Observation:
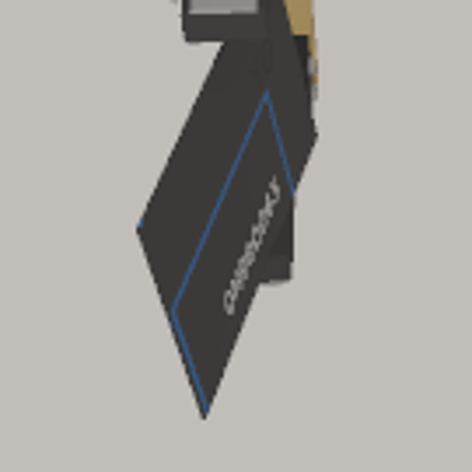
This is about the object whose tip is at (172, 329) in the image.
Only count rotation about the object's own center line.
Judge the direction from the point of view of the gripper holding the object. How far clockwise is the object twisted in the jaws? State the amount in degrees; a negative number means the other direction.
5
